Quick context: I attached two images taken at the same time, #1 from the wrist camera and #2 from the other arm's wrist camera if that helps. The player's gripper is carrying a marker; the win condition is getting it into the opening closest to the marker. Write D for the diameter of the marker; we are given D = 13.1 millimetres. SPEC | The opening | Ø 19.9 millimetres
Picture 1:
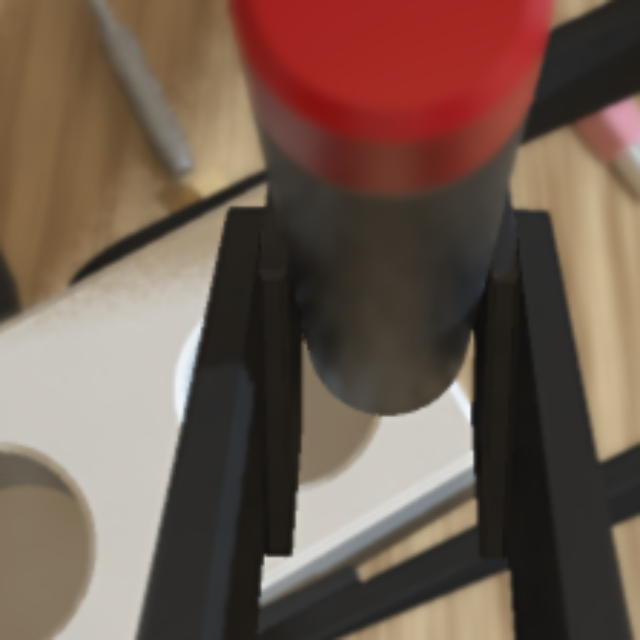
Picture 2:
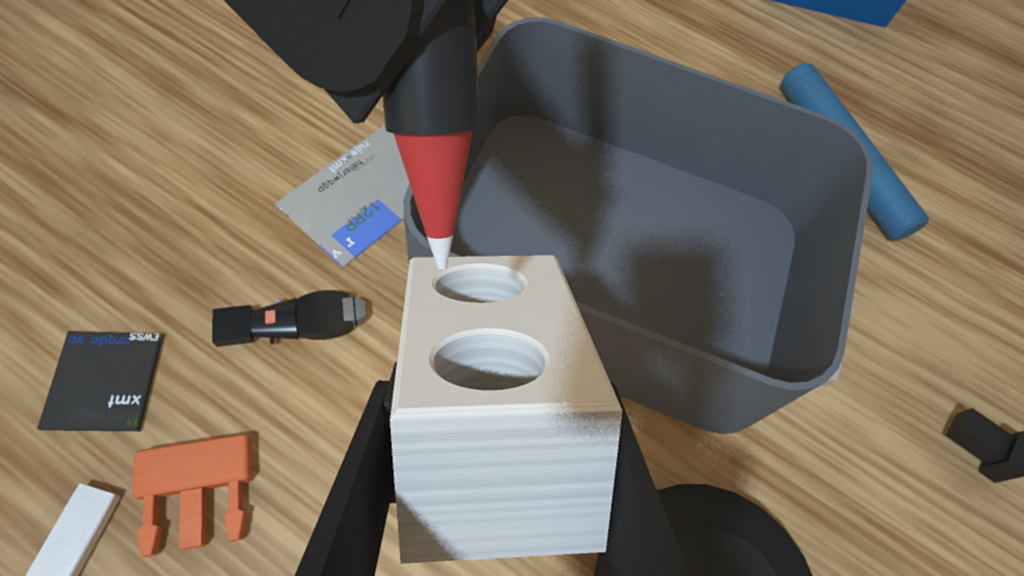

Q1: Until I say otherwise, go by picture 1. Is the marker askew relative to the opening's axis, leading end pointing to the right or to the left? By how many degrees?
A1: right, 1°

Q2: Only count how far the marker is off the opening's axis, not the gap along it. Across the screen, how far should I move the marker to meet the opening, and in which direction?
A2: 10.3 mm to the left

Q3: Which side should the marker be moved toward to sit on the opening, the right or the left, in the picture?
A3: left

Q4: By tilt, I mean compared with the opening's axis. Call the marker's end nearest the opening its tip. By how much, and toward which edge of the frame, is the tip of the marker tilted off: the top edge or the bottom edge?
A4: 3° toward the top edge

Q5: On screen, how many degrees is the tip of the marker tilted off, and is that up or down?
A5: 3°, up

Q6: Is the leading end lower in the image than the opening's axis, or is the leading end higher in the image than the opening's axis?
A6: lower

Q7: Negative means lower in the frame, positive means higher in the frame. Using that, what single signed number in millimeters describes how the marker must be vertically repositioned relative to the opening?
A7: +3.1 mm

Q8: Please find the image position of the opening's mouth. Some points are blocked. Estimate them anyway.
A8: (280, 386)

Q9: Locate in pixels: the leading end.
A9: (387, 373)

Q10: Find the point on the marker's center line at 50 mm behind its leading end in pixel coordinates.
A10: (388, 252)

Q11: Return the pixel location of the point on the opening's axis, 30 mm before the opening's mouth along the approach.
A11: (271, 312)

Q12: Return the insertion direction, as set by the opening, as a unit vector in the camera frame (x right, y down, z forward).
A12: [-0.03, 0.40, 0.91]

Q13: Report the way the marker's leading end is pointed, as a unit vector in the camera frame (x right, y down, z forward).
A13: [0.00, 0.35, 0.94]

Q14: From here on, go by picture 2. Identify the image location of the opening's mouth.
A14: (489, 356)

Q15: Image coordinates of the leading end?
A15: (442, 267)

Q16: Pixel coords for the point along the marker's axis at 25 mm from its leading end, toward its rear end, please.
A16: (430, 96)

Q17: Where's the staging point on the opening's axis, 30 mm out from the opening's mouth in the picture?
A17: (491, 192)

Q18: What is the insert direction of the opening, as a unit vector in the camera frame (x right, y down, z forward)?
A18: [-0.02, 0.90, 0.43]

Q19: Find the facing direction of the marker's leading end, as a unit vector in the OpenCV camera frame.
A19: [0.02, 0.92, 0.39]

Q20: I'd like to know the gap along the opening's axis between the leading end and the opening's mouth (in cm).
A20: 2.03 cm

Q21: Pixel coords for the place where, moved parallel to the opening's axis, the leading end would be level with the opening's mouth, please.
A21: (445, 380)

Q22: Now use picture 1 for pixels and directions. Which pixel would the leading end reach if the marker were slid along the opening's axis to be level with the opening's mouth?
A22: (382, 418)
